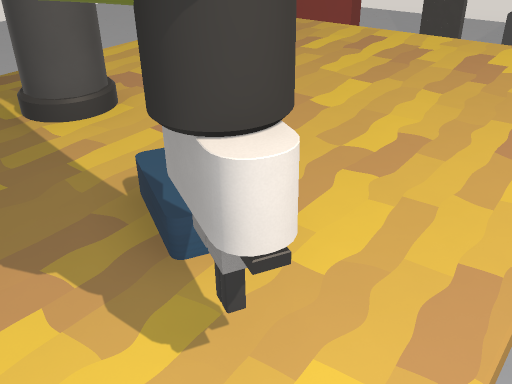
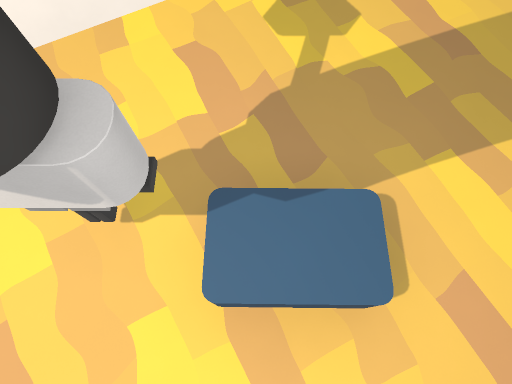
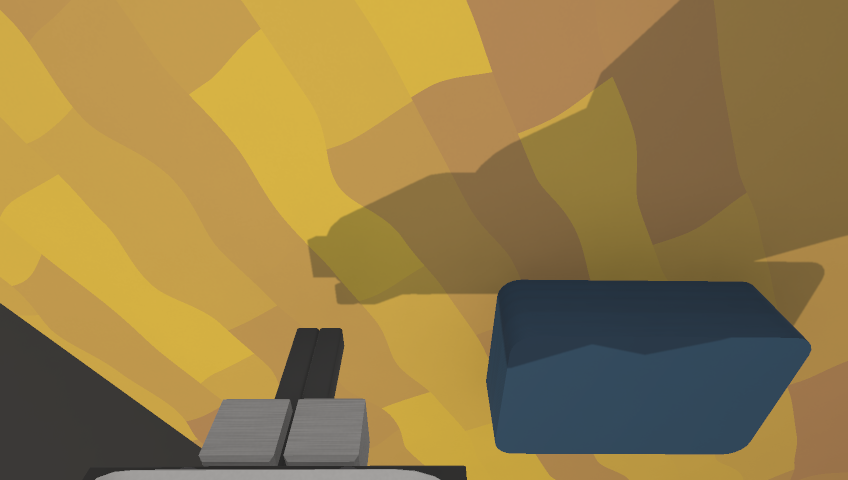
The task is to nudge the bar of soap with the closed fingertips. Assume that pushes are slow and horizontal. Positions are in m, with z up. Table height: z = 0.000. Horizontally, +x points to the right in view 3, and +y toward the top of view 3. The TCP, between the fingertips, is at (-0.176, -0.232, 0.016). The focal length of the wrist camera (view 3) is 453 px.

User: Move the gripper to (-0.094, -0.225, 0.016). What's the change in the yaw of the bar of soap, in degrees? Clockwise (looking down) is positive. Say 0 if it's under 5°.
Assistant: 16
